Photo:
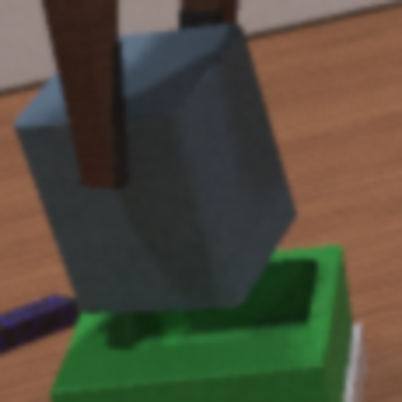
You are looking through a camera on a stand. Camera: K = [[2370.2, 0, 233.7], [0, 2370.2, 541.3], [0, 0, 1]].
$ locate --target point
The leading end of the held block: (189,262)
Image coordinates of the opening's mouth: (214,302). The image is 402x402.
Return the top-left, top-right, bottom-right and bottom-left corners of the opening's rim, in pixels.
(129,275), (320,255), (307,331), (101,352)
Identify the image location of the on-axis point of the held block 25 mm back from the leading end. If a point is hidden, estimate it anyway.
(164,183)
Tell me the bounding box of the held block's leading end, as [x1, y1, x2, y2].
[77, 212, 299, 314]
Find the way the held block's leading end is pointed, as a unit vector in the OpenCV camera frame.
[0.27, 0.79, 0.55]
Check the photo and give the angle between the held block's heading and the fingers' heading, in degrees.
20.2
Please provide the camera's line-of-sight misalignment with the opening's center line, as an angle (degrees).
69.0
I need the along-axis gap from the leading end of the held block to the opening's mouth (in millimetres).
12
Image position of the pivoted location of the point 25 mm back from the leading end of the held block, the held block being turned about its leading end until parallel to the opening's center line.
(175,176)
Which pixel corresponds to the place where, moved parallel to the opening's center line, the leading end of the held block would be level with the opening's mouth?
(196,303)
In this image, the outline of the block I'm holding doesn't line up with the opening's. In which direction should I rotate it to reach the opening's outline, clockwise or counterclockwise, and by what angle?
Counterclockwise, 17.2°.
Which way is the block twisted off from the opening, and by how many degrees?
Clockwise, 17.2°
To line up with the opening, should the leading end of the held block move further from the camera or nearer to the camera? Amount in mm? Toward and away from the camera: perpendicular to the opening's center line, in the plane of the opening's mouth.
Hard to tell from this view: probably between 4 mm nearer and 8 mm further. A closer look or another angle would help.
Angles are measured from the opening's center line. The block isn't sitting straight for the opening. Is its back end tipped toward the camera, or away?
Toward
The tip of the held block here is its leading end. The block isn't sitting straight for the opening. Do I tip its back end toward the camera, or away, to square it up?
Away
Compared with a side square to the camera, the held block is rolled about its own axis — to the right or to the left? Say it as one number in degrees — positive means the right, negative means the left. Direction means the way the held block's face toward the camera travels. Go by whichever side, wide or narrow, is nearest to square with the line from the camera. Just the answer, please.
-30.5
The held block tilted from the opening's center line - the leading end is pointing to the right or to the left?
right
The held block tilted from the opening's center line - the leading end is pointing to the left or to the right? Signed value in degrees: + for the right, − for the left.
7.6
